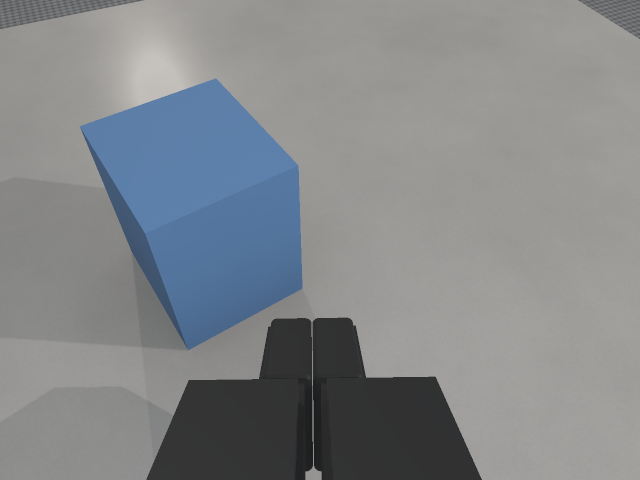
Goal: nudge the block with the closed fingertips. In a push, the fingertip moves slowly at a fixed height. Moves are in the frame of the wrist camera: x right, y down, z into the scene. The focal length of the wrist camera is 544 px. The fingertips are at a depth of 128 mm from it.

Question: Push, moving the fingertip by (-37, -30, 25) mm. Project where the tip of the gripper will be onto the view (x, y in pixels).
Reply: (182, 232)

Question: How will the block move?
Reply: It slides, and turns clockwise by about 30° (seen from above).

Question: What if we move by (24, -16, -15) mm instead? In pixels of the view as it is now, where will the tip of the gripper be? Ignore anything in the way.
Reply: (424, 294)

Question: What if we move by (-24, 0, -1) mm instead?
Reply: (208, 359)
